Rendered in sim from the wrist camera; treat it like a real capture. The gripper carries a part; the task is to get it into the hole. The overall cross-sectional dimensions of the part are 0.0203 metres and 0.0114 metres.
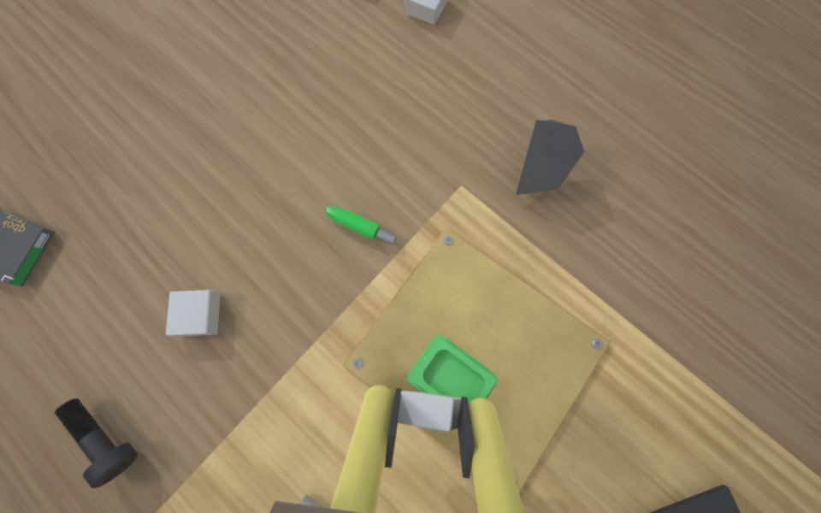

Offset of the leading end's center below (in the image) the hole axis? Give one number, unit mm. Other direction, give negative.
11

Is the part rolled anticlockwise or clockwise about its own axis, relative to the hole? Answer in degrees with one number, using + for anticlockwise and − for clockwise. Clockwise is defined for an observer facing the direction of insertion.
30

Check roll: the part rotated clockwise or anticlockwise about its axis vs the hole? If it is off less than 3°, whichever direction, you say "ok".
Anticlockwise

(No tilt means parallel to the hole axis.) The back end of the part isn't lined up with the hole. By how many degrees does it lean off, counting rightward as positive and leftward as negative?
-16°

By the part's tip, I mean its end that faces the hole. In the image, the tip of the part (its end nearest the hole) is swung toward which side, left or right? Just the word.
right

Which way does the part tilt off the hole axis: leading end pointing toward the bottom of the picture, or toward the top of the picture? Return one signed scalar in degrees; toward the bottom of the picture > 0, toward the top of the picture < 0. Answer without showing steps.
7

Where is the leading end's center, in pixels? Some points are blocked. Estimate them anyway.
(437, 409)

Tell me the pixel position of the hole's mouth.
(454, 379)

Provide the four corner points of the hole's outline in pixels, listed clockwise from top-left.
(441, 345), (489, 381), (466, 414), (419, 377)

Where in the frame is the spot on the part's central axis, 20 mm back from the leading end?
(425, 410)

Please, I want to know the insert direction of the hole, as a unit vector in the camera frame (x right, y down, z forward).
[0.00, 0.23, 0.97]

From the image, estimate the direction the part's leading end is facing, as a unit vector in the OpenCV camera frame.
[0.29, 0.33, 0.90]

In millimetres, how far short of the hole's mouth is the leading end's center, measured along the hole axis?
Unclear from nearly end-on: roughly 13 to 33 mm. A side view would help.

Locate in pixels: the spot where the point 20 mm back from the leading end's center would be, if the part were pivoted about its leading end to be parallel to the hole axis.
(441, 417)

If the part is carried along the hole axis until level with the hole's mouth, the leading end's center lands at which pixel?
(435, 403)
